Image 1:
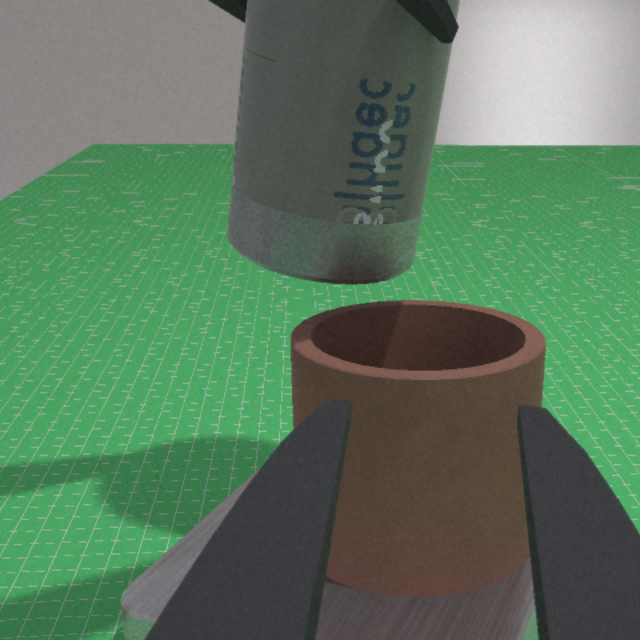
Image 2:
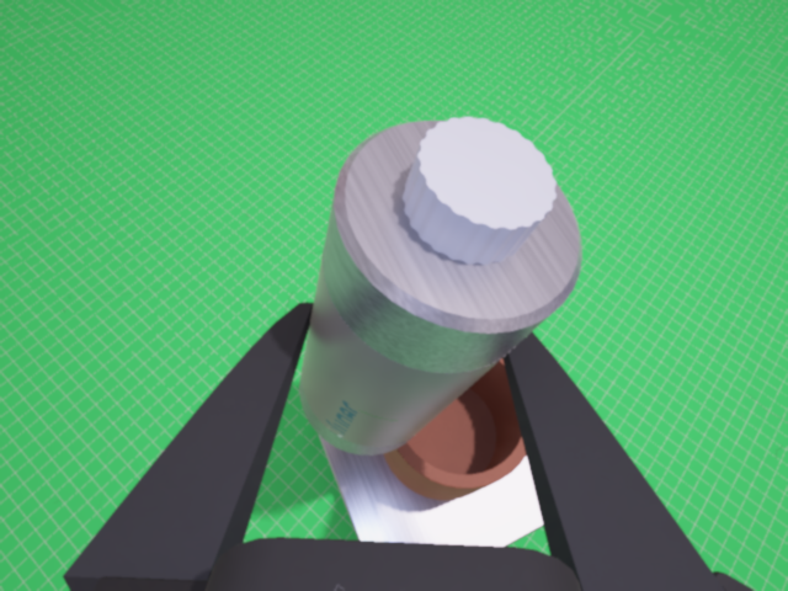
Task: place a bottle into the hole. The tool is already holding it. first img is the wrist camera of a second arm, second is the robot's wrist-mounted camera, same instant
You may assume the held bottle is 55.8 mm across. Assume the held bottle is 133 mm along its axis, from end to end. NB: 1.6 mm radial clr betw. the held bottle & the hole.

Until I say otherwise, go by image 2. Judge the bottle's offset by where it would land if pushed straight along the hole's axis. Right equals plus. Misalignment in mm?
-41 mm

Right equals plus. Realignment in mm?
41 mm

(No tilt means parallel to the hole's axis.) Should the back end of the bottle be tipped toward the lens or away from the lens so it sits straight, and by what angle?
Toward the lens, 5°

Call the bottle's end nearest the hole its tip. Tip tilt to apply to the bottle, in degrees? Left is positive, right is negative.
-9°

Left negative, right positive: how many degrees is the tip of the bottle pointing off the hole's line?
-9°

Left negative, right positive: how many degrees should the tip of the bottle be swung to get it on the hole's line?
9°
